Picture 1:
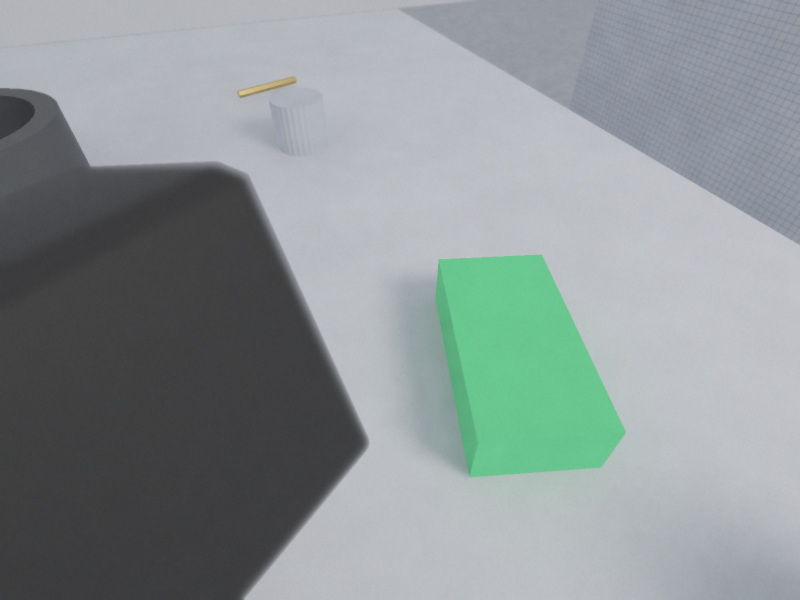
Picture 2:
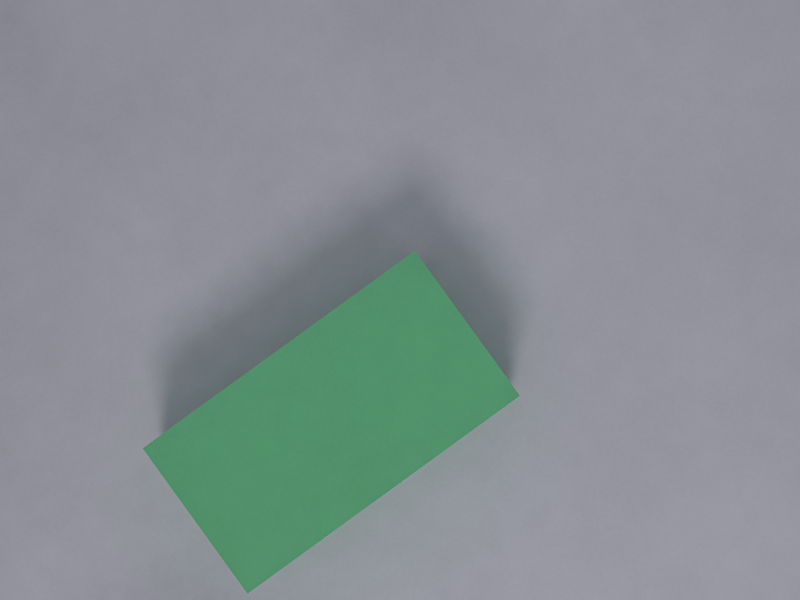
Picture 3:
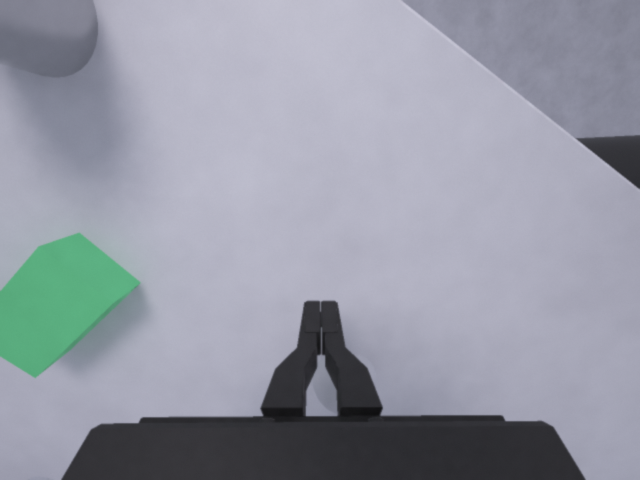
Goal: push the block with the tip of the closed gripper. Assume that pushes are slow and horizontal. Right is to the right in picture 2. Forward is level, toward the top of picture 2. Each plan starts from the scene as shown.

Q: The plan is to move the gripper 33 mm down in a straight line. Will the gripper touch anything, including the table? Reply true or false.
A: true

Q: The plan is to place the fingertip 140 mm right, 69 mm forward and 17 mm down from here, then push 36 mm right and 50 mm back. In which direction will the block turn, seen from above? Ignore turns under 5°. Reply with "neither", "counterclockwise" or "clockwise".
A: clockwise

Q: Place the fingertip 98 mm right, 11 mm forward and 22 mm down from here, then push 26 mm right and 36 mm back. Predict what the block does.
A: It slides, and turns counterclockwise by about 30° (seen from above).

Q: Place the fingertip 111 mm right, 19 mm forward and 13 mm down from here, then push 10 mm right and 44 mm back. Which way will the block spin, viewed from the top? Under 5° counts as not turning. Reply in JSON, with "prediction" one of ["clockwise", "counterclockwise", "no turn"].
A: {"prediction": "counterclockwise"}

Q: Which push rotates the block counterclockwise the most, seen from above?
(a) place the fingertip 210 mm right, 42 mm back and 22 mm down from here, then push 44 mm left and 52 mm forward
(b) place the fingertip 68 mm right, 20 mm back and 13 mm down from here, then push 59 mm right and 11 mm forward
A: (a)

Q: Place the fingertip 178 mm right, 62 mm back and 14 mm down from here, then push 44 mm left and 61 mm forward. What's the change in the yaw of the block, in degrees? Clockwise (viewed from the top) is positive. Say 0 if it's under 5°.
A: 56
